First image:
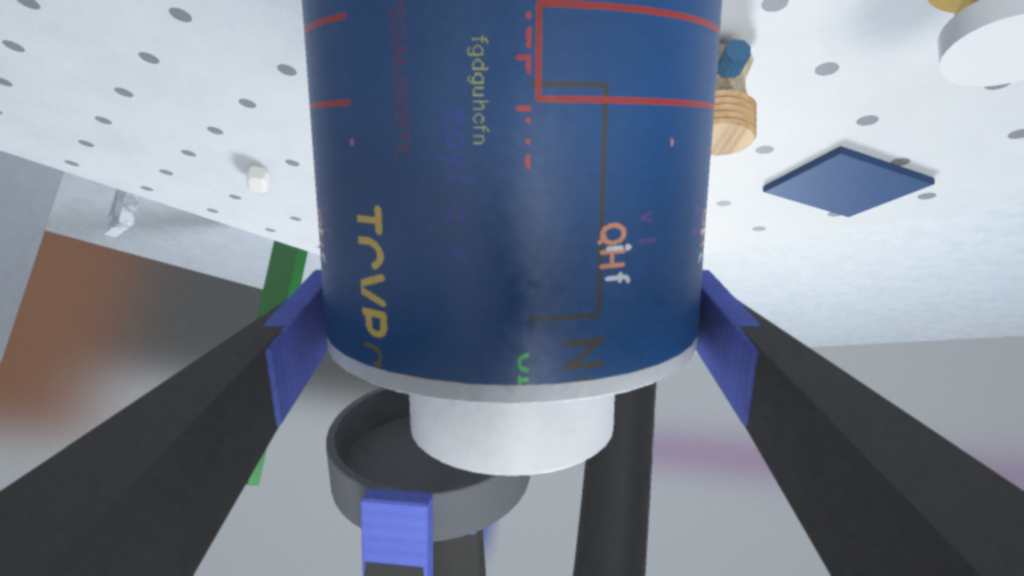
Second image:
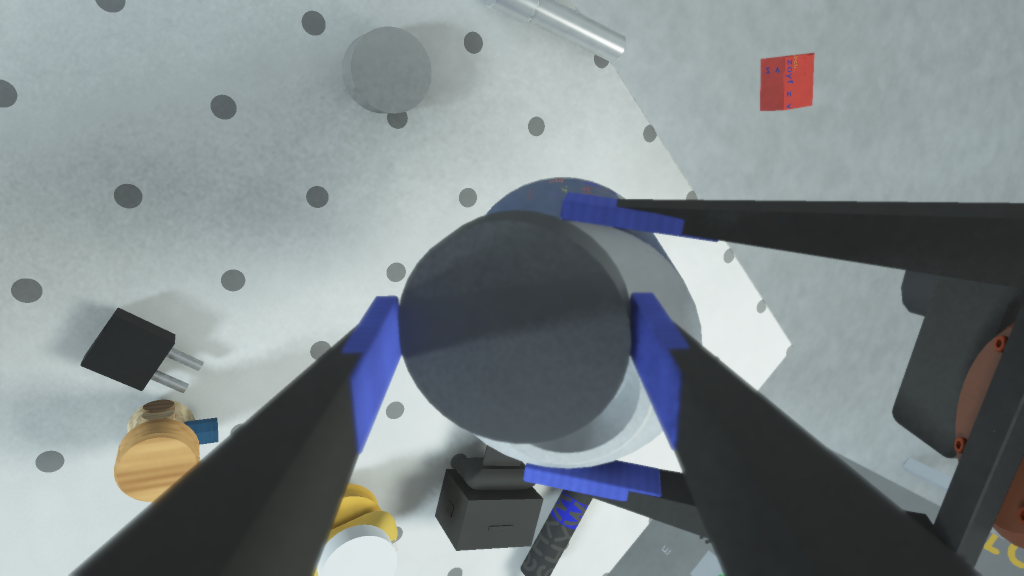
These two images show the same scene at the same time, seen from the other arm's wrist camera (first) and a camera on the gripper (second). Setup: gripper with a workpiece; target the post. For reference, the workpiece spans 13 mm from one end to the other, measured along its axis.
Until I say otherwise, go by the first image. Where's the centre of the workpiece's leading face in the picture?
[430, 427]
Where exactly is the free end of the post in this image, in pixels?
[512, 425]
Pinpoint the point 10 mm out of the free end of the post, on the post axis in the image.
[512, 464]
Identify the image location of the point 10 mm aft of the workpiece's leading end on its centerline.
[431, 459]
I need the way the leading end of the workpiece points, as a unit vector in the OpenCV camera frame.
[0.01, -0.93, -0.37]
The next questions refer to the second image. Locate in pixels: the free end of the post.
[566, 389]
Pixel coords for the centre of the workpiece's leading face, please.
[521, 318]
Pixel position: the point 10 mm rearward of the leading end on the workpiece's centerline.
[512, 333]
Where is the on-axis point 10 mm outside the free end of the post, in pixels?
[566, 409]
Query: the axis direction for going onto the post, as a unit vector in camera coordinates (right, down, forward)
[0.06, -0.32, 0.95]
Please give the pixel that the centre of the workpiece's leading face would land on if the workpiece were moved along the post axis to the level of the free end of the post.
[522, 307]
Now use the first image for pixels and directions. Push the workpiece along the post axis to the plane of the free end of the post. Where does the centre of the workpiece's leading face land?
[429, 400]
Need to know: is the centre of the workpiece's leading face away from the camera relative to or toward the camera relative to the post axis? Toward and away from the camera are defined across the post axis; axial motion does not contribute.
away
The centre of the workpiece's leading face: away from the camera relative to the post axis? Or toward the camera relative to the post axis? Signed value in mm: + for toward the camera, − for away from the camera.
-15.2
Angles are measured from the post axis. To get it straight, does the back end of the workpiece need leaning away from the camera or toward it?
Toward the camera
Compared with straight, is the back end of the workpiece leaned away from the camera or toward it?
Away from the camera
